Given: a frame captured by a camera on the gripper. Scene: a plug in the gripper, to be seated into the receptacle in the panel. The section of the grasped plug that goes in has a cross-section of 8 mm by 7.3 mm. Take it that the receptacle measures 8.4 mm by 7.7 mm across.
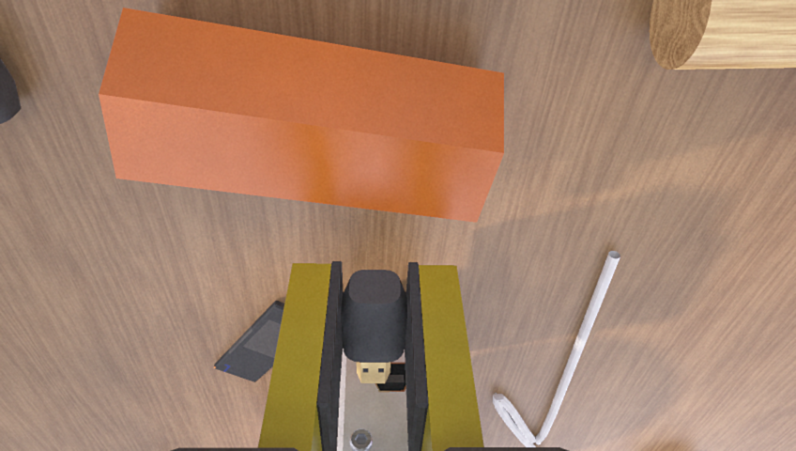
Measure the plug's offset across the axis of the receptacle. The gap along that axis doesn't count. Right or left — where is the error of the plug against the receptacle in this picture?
Left
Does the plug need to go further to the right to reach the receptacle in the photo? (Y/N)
Y
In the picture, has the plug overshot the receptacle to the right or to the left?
It has overshot to the left.
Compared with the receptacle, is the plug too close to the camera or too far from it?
Too close
